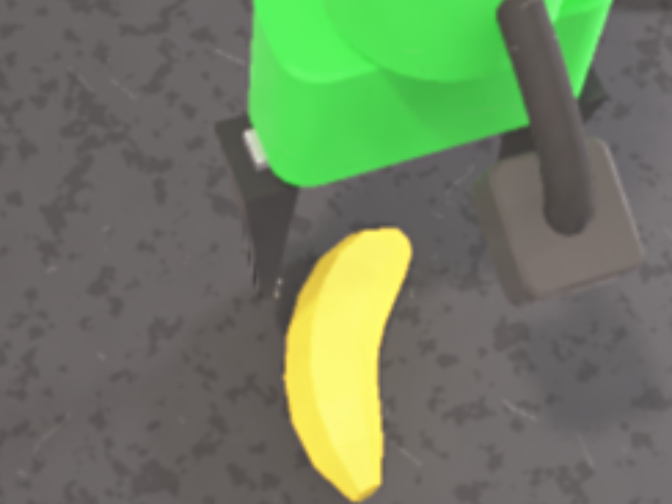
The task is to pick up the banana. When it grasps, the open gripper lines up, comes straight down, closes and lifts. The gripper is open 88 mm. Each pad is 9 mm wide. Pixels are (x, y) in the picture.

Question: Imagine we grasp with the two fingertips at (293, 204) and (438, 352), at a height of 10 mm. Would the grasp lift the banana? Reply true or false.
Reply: true
